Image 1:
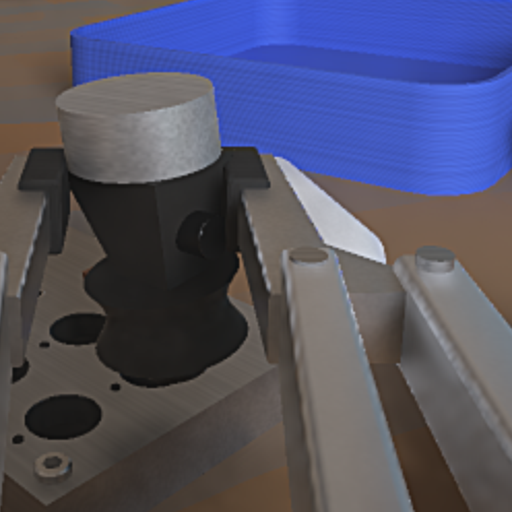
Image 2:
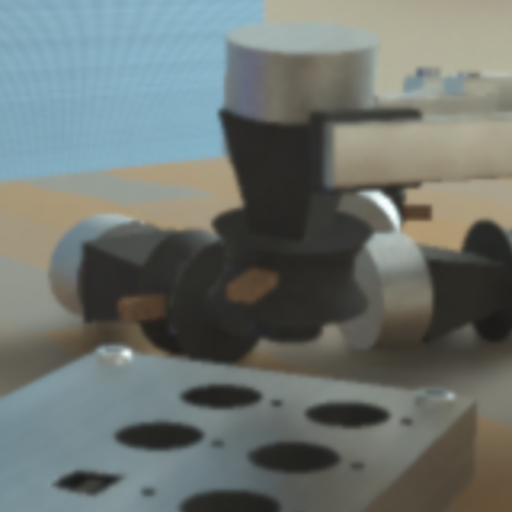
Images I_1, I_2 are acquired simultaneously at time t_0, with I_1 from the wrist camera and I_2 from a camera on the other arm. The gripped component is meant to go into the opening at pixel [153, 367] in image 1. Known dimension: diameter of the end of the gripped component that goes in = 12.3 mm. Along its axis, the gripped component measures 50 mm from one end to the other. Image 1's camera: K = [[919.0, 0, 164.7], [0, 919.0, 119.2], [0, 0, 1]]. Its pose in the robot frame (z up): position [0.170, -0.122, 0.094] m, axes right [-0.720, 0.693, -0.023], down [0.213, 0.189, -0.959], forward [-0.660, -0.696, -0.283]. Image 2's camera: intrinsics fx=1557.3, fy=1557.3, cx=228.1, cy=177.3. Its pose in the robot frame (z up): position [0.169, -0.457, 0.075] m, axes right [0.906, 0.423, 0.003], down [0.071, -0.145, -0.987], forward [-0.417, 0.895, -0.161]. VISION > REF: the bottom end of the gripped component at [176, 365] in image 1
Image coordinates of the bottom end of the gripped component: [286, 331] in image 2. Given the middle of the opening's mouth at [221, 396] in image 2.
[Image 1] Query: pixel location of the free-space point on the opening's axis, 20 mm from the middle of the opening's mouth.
[150, 272]

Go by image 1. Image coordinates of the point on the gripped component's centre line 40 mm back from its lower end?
[142, 149]

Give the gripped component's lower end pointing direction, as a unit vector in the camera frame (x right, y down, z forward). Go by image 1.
[0.14, 0.95, 0.28]

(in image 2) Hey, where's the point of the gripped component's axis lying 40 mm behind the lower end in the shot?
[299, 96]

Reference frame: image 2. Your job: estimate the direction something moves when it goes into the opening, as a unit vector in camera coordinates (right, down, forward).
[0.00, 0.99, 0.16]

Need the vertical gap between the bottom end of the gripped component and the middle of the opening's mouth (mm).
8.6 mm

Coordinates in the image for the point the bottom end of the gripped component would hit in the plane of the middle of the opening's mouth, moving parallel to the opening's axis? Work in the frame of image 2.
[286, 380]

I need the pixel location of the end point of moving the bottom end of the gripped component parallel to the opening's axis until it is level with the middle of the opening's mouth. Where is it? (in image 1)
[177, 407]

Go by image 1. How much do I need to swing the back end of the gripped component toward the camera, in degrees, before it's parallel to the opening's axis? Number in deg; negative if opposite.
0

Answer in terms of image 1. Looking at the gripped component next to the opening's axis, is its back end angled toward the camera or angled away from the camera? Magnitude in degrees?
0 degrees

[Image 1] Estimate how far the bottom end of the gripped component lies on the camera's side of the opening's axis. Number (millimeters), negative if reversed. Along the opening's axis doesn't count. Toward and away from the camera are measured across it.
13.3

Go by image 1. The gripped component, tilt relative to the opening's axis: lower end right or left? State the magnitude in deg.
right, 7 degrees

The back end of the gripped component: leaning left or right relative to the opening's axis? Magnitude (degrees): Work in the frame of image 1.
left, 7 degrees

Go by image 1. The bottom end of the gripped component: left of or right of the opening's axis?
right

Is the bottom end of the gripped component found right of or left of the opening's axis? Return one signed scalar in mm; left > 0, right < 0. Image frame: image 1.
-4.1

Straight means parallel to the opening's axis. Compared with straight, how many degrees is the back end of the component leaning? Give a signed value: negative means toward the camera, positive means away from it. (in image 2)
-6°

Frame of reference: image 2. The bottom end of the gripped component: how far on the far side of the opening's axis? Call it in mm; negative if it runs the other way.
9.0

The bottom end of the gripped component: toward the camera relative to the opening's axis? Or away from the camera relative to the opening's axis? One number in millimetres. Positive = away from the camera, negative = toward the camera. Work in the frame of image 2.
9.0
